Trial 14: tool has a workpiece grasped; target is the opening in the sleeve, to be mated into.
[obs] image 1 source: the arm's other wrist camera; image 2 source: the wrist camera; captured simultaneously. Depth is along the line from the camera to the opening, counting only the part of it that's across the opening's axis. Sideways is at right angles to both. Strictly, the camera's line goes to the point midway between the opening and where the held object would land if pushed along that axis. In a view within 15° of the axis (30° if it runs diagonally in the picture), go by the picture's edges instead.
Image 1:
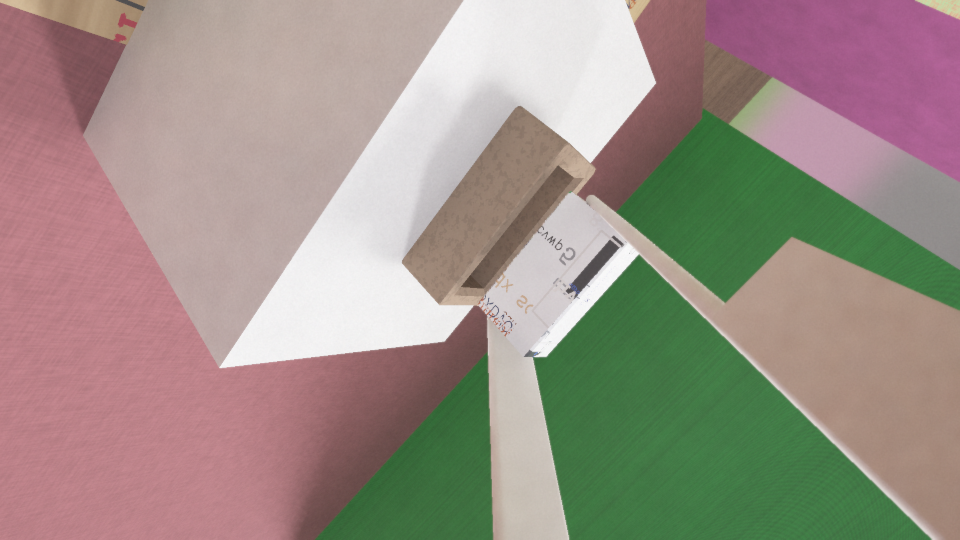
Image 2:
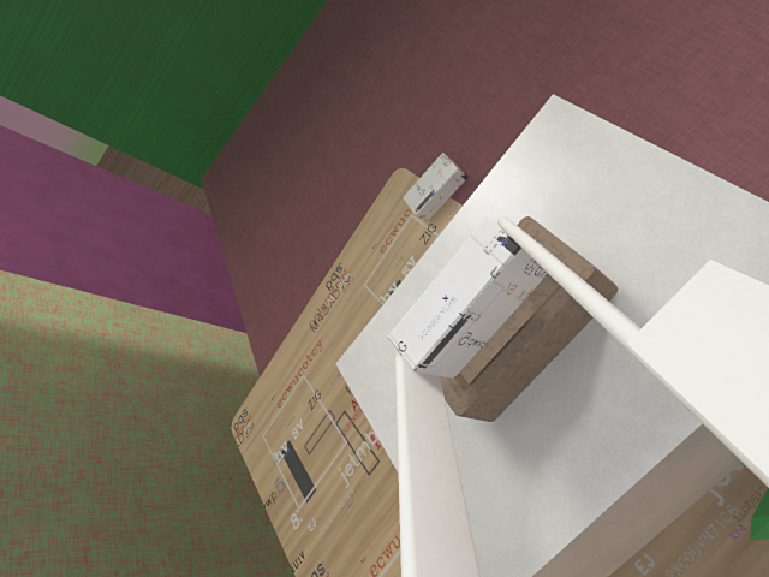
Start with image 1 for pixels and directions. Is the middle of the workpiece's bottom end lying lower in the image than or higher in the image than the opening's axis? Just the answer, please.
lower
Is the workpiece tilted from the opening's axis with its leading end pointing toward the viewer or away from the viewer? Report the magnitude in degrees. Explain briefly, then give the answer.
Leading end at (531, 252)
20 mm back along its center line: (575, 294)
If it were straight, that would be at (577, 295)
The difference has a component of 1.6 px toward the viewer
At about 0.77 px/mm, that's 1.6 / 0.77 = 2.1 mm
Its tail end leans asin(2.1 / 20) = 6° that way, so its leading end points away from the viewer
So: away, 6°
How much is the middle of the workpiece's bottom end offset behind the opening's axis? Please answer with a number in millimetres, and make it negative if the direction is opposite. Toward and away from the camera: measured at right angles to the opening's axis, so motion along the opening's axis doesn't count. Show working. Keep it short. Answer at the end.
Image 1: leading end at (531, 252), opening at (520, 235)
Image 2: leading end at (487, 310), opening at (492, 314)
Let g be the gap along the axis, d the offset away from image 1's camera, and s the offset downward in image 1
s ≈ 1.6 mm
In image 1 it looks 6.3 mm out along the axis: 0.92 g + 0.38 d = 6.3
In image 2 it looks 2.1 mm out along the axis: 0.54 g + 0.74 d - 0.39 s = 2.1
Solving: g = 7.6 mm, d = -1.9 mm
So: -1.9
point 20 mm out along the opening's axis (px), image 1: (564, 276)
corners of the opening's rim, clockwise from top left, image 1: (560, 166), (578, 181), (487, 292), (460, 290)
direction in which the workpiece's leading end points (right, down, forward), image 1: [-0.59, -0.64, 0.49]
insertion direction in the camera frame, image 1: [-0.64, -0.65, 0.40]
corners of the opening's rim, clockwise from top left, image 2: (525, 240), (565, 273), (460, 389), (430, 350)
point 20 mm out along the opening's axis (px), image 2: (459, 298)
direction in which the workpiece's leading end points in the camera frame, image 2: [0.60, 0.21, 0.77]
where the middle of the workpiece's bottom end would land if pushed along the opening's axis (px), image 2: (499, 316)
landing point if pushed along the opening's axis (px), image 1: (515, 237)
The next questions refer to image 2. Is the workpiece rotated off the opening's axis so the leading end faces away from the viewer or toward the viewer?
away
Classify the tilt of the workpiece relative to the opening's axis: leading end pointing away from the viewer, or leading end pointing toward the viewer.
away
